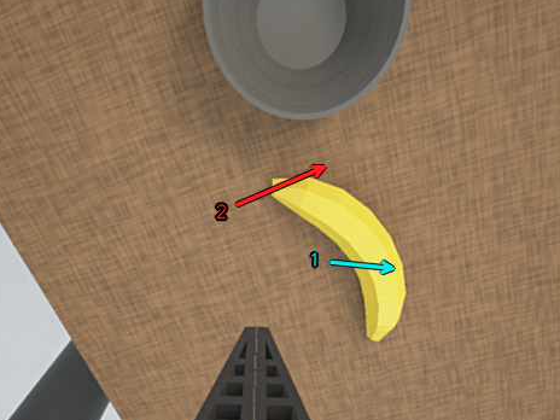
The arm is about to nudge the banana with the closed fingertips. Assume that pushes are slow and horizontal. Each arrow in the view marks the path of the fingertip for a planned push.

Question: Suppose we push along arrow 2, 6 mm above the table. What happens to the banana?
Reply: It slides, and turns clockwise by about 20° (seen from above).
